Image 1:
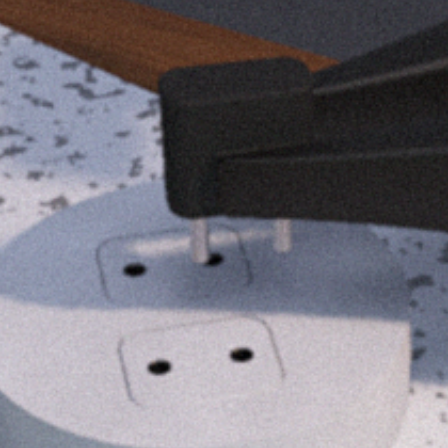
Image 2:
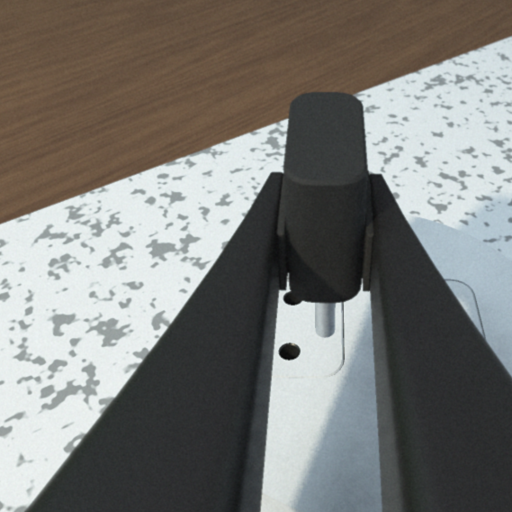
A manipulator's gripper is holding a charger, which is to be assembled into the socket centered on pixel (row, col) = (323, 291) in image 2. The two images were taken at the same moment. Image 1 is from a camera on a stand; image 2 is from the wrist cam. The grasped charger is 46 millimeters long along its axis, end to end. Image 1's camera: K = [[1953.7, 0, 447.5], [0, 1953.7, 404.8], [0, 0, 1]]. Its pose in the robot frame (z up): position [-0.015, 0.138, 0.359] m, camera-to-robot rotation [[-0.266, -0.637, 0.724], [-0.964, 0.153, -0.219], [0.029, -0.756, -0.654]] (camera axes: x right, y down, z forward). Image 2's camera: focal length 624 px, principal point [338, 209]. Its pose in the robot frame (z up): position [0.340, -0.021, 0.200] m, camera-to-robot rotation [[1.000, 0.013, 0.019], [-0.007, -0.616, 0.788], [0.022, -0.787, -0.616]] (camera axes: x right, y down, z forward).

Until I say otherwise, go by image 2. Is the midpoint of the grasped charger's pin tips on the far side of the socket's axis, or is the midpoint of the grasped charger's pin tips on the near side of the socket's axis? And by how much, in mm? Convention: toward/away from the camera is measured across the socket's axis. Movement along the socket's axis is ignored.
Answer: Near side, 12.6 mm
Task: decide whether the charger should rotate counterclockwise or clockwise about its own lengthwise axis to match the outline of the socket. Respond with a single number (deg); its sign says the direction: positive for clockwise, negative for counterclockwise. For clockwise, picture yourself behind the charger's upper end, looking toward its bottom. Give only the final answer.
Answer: 0
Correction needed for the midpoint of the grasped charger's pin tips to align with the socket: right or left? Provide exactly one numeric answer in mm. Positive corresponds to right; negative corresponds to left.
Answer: -8.6
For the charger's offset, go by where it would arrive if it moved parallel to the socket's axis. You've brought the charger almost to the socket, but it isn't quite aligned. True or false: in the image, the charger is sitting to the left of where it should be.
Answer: False
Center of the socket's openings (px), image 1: [200, 361]
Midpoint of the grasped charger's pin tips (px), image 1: [241, 253]
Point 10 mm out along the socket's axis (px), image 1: [198, 327]
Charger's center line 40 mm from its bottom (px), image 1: [236, 102]
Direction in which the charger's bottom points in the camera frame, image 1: [-0.04, 0.75, 0.66]
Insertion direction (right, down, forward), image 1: [-0.03, 0.76, 0.65]
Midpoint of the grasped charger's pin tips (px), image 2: [325, 300]
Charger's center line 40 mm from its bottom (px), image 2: [326, 157]
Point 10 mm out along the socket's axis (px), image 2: [290, 297]
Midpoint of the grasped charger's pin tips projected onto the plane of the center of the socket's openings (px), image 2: [324, 360]
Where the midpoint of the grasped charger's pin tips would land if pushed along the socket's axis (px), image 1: [245, 329]
